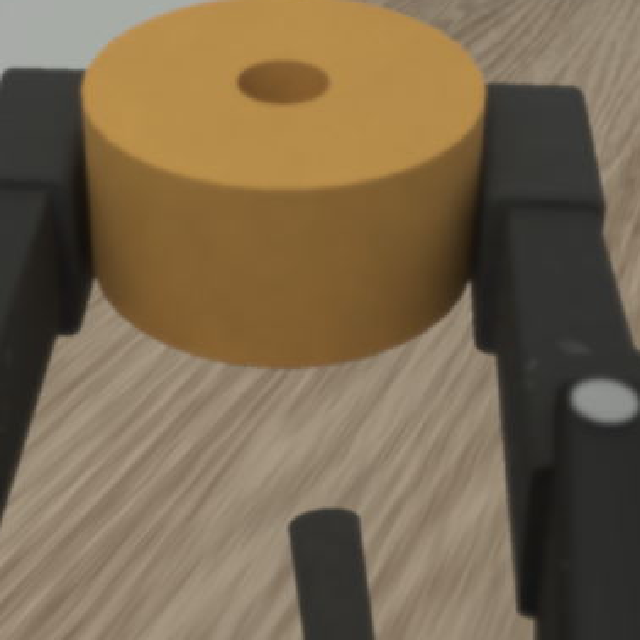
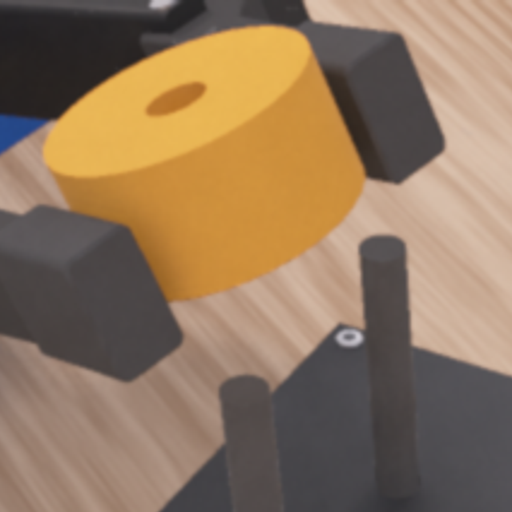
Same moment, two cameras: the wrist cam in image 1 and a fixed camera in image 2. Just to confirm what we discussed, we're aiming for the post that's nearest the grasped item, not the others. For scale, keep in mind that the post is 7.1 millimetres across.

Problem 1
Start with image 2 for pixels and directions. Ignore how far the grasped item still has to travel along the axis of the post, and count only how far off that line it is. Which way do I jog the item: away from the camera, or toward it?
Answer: away

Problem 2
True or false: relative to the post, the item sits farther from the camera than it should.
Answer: False

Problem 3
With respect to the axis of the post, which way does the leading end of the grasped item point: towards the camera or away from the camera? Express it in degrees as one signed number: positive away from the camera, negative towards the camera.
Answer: -10

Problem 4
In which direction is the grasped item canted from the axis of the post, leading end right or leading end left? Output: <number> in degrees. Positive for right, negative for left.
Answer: 18
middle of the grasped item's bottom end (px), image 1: (282, 252)
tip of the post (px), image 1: (323, 523)
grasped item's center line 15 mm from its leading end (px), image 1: (283, 116)
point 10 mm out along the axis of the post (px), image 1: (310, 428)
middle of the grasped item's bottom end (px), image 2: (236, 225)
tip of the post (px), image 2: (244, 390)
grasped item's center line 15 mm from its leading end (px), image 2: (187, 124)
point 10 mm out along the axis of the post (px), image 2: (237, 331)
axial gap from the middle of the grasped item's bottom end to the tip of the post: 27.4 mm
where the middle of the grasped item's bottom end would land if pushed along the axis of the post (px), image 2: (255, 393)
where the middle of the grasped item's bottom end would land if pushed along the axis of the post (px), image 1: (318, 516)
